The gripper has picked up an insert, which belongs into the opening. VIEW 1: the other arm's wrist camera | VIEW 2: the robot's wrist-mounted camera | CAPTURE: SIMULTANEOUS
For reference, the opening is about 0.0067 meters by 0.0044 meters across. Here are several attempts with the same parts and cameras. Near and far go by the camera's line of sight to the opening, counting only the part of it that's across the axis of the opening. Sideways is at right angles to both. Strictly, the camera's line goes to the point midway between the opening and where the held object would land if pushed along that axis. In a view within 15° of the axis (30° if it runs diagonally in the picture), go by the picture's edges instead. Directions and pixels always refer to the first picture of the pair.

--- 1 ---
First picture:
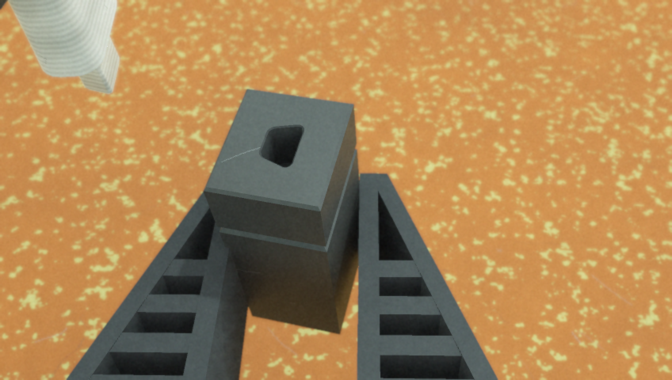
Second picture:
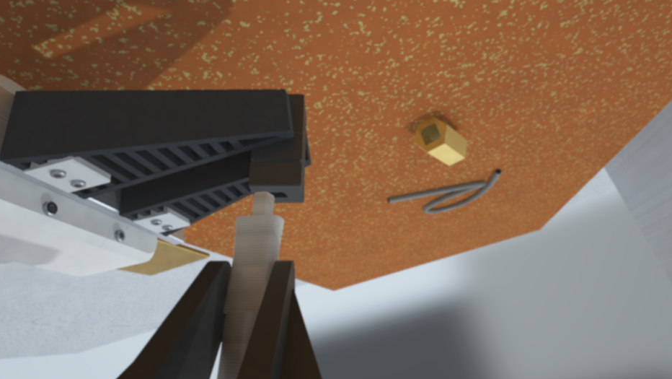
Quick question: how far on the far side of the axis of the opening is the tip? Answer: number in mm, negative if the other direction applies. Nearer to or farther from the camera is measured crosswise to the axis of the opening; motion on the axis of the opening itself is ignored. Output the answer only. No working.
11.4

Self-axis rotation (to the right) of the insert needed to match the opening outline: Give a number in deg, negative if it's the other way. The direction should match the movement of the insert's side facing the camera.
-14

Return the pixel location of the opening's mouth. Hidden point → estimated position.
(280, 143)

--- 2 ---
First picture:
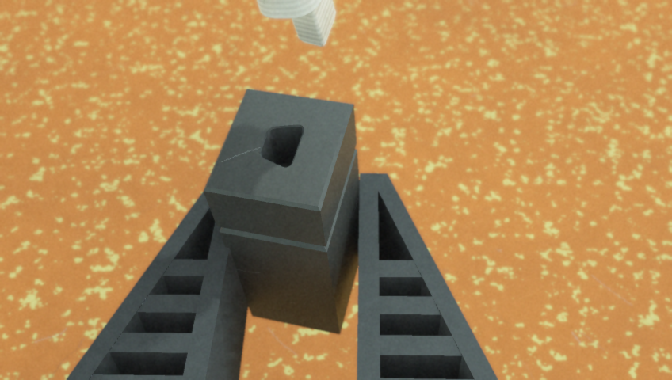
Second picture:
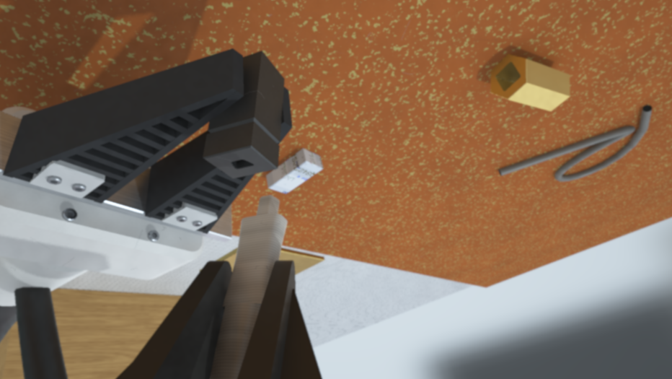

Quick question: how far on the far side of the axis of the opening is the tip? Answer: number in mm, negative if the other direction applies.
6.6

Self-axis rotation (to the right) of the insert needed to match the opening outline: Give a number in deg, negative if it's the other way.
0

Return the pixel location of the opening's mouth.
(280, 143)
